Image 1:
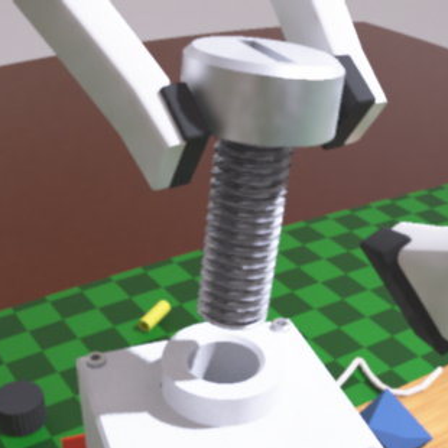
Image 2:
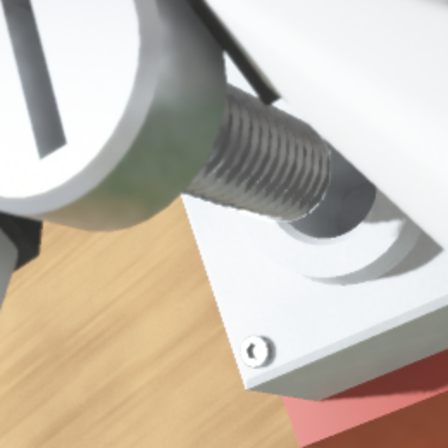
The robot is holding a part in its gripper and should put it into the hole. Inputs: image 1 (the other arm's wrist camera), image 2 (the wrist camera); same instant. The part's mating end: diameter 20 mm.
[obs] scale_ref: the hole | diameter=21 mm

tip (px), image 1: [231, 313]
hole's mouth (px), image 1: [223, 357]
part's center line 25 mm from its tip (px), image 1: [242, 231]
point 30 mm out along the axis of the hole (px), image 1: [227, 267]
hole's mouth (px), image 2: [321, 183]
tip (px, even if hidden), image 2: [285, 170]
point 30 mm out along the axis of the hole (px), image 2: [260, 143]
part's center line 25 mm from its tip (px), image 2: [217, 142]
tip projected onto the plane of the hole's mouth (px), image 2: [314, 189]
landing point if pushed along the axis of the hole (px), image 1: [229, 356]
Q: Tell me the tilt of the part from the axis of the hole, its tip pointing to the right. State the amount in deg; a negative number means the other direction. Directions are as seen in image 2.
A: 5
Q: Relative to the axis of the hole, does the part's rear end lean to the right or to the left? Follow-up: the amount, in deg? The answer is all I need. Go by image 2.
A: 5 degrees left
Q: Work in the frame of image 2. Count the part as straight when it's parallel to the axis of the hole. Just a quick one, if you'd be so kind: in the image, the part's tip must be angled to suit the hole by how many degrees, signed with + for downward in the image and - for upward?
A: +2°
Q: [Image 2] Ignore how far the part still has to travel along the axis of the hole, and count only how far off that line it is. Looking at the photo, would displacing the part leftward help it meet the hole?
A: No
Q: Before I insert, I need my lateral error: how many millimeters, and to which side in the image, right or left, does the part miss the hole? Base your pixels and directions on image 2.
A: 1.7 mm, left
